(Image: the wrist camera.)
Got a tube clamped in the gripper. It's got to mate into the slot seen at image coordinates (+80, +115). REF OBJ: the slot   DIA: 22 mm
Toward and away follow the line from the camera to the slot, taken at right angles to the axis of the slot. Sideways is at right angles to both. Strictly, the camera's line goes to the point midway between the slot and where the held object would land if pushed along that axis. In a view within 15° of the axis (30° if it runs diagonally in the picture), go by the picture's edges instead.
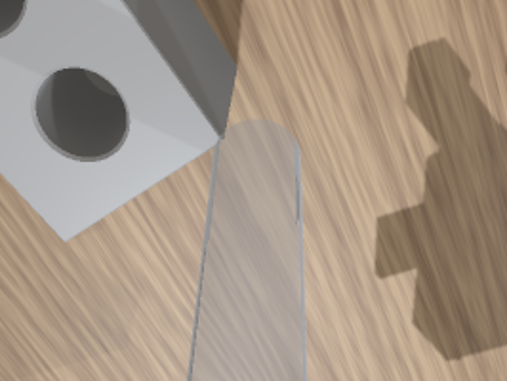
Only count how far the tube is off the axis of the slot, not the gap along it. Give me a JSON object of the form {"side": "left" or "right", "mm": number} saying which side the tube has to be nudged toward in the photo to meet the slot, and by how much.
{"side": "left", "mm": 42}
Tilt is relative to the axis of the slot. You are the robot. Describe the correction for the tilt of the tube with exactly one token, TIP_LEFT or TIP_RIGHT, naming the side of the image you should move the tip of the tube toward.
TIP_RIGHT
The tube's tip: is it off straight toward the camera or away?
Toward, by 10°.
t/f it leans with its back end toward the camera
false
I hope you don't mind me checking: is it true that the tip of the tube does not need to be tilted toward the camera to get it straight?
Yes
